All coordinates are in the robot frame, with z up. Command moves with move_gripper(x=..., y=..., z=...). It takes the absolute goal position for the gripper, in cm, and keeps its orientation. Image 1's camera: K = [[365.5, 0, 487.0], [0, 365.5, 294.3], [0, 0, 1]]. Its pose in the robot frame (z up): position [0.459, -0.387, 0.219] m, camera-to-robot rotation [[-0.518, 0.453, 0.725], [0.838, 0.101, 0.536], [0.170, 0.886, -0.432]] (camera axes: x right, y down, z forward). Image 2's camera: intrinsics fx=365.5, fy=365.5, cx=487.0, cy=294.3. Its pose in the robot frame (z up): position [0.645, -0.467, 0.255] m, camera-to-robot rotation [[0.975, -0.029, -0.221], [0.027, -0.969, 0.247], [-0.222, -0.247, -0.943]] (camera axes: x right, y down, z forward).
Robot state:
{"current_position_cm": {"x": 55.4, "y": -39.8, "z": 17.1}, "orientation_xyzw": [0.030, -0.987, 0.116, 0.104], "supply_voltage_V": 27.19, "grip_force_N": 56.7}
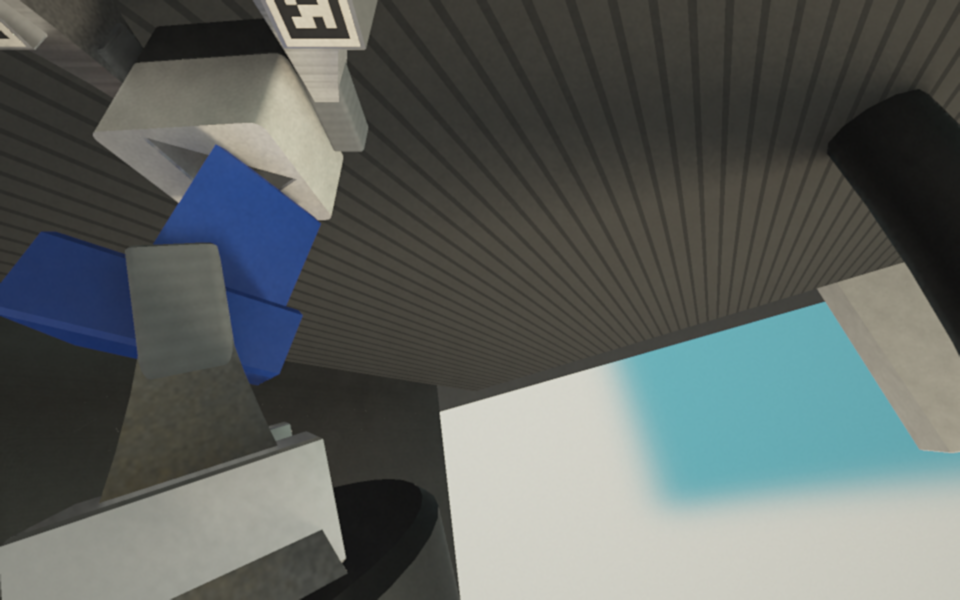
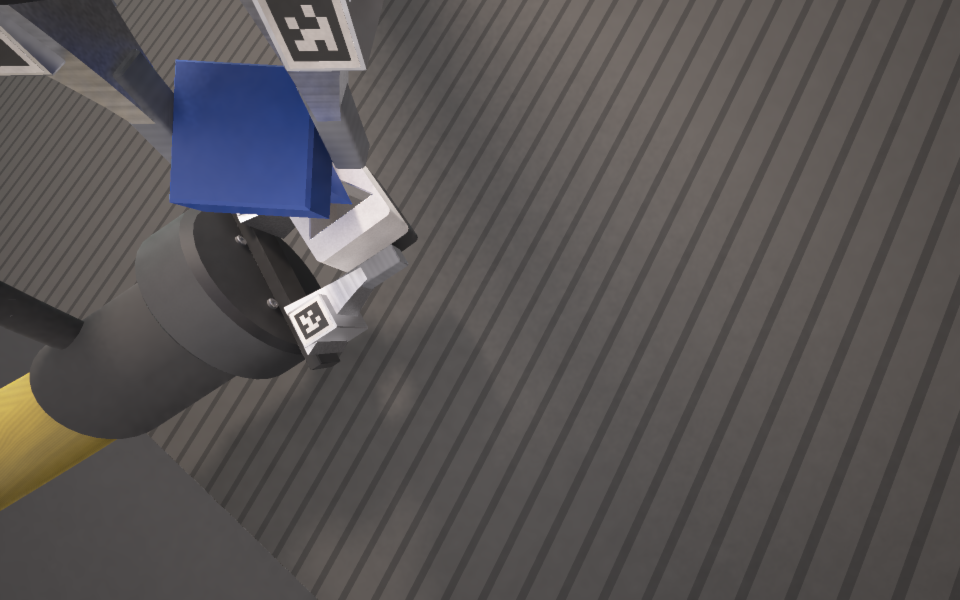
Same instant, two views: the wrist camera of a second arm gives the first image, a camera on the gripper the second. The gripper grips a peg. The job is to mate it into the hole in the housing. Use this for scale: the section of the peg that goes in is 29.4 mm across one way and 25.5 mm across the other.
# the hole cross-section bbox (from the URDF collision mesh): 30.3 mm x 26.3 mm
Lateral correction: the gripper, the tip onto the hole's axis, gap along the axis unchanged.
move_gripper(x=55.8, y=-40.4, z=17.0)
